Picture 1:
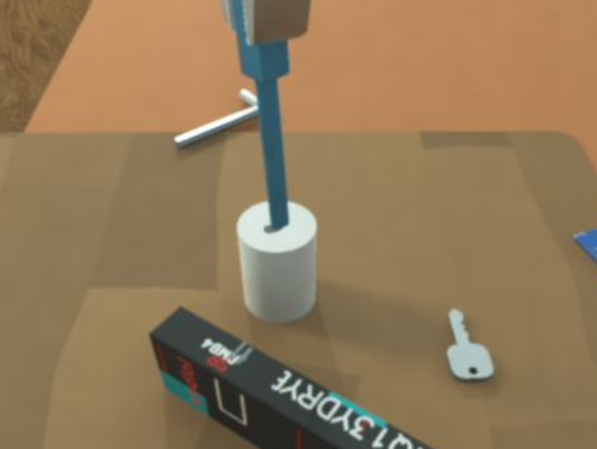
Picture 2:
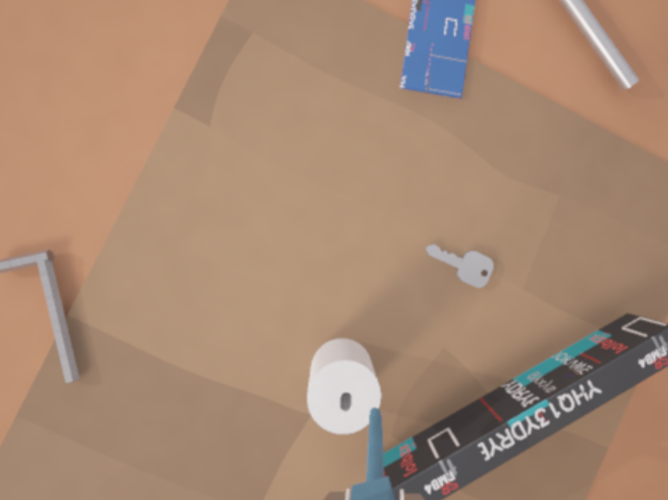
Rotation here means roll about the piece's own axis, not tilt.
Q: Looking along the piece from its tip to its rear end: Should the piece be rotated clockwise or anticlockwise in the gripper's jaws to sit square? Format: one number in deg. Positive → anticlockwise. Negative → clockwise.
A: 15
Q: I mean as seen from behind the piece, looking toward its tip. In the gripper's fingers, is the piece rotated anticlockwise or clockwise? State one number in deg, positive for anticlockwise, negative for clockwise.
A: 15
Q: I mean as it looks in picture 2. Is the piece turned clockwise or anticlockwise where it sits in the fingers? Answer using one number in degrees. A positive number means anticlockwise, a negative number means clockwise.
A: 15
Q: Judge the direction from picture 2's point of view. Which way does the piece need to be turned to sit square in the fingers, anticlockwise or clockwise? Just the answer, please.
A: clockwise
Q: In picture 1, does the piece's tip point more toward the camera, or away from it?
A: away
